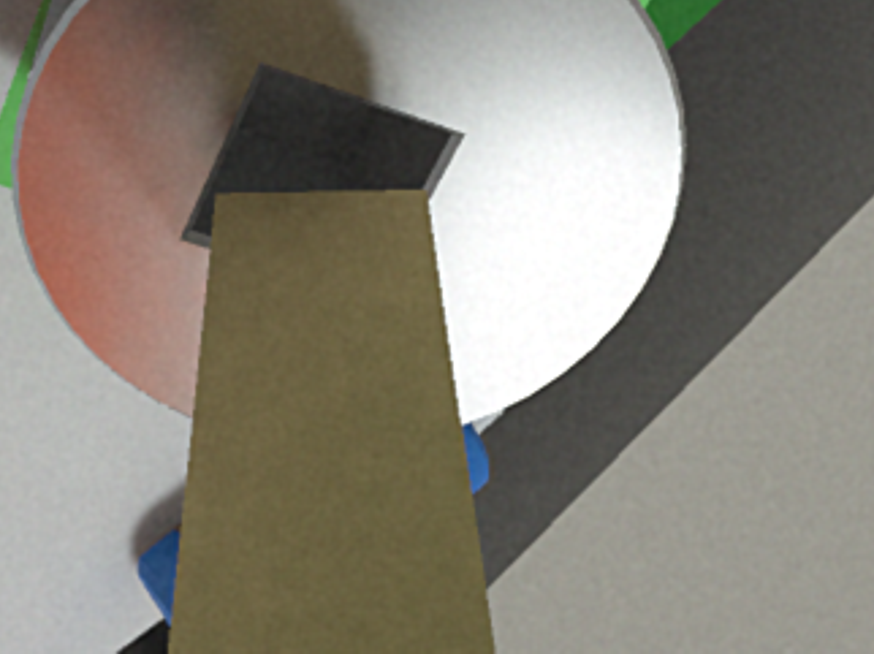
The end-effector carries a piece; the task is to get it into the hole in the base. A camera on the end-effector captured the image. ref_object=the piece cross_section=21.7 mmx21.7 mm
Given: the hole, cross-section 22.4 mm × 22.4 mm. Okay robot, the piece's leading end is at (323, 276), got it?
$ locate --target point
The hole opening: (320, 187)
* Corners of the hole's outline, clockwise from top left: (265, 72), (453, 138), (370, 292), (190, 235)
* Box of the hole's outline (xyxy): [190, 72, 453, 292]
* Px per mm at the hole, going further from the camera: 7.6
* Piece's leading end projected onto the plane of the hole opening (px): (317, 224)
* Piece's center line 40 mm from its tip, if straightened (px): (355, 586)

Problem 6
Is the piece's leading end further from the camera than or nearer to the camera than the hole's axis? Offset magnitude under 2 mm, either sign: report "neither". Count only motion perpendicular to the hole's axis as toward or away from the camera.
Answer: Further

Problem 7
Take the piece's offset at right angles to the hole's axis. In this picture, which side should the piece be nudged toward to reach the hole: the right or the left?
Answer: It should be nudged toward the right.

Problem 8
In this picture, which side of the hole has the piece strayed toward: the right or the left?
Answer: It has strayed toward the left.

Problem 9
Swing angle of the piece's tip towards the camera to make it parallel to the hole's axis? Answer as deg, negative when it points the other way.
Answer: -1.1

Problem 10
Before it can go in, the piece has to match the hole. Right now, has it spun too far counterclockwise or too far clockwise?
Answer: counterclockwise

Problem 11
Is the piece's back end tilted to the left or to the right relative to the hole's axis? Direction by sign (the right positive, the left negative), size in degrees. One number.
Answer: -3.0
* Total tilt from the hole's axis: 3.2°
